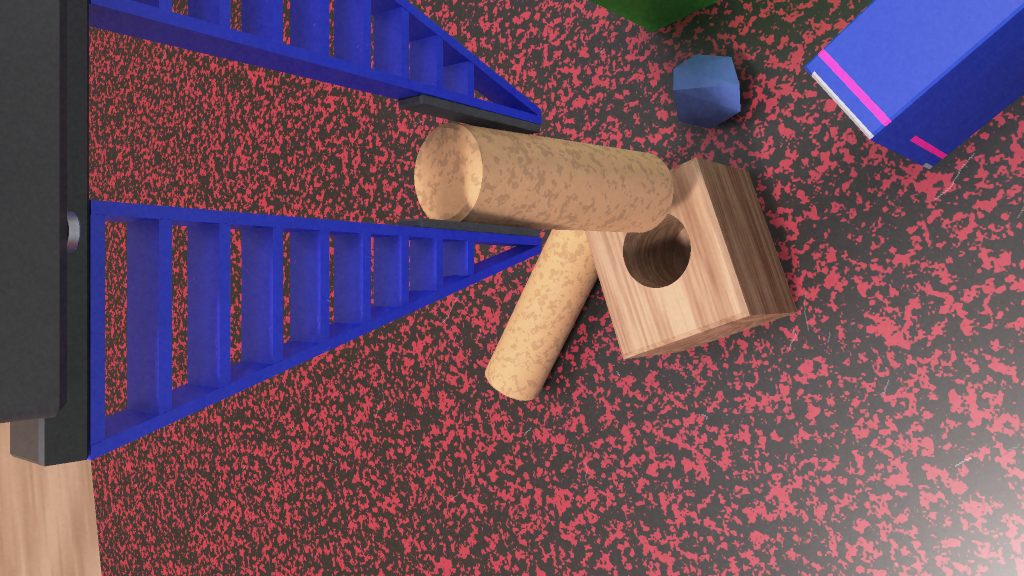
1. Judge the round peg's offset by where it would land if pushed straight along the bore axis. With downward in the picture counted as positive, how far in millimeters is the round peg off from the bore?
-14.8 mm
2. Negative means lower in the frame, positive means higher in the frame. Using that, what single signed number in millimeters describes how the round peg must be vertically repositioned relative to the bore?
-14.8 mm
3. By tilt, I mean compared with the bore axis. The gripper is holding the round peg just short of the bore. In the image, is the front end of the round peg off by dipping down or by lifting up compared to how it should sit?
up
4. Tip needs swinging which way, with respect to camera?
Away from the camera.
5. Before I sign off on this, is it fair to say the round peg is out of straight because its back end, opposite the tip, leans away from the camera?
Yes
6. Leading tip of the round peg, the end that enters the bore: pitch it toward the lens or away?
Away
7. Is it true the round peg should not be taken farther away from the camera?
No
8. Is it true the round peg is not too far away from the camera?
Yes
